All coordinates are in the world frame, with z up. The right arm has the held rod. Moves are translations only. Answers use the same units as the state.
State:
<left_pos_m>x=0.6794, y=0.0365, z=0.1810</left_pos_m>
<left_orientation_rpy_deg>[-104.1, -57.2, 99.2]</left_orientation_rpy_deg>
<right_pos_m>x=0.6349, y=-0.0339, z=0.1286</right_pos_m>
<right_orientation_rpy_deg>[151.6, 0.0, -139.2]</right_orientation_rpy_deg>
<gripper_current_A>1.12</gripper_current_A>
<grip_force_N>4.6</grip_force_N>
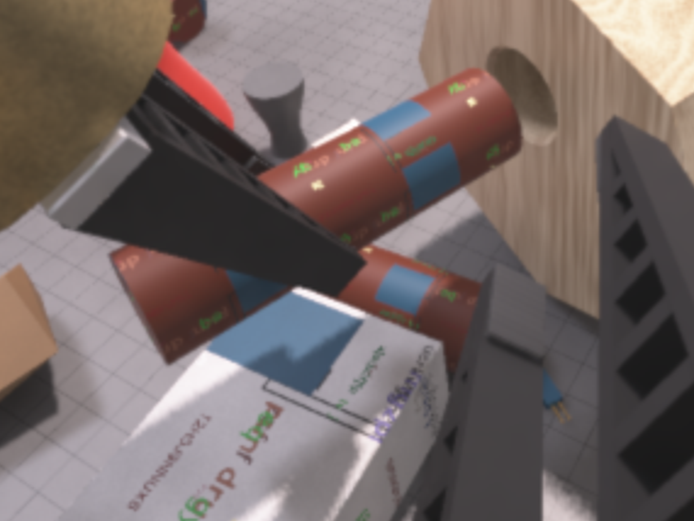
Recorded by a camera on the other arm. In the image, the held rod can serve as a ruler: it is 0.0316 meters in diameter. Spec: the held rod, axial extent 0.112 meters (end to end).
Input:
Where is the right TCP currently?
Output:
x=0.6349, y=-0.0339, z=0.1286
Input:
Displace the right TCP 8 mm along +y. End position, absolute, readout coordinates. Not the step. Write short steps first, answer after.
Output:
Now at x=0.6349, y=-0.0339, z=0.1286
Move by x=0.0000, y=0.0080, z=0.0000
x: 0.6349 + 0.0000 = 0.6349
y: -0.0339 + 0.0080 = -0.0259
z: 0.1286 + 0.0000 = 0.1286
=> x=0.6349, y=-0.0259, z=0.1286
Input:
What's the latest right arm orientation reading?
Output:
[151.6, 0.0, -139.2]
